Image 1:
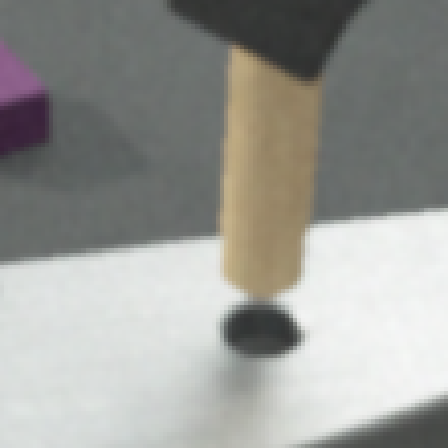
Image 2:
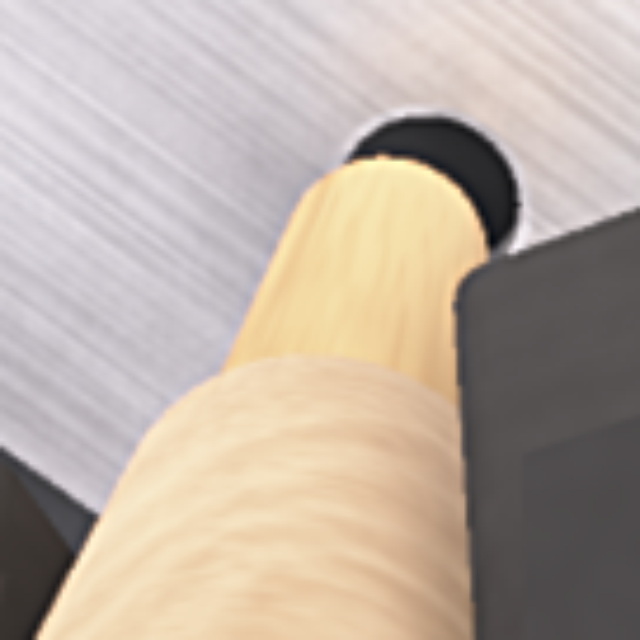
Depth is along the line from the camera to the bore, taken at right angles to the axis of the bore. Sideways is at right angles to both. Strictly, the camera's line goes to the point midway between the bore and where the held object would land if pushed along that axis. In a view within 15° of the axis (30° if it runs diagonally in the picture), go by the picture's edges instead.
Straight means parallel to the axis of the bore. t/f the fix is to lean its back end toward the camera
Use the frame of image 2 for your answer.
false
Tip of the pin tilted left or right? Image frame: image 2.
Left
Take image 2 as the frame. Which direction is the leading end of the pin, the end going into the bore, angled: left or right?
left
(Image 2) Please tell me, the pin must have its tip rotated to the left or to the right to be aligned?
To the right.
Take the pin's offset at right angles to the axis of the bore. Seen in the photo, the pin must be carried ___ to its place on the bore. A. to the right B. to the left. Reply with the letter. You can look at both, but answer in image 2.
A
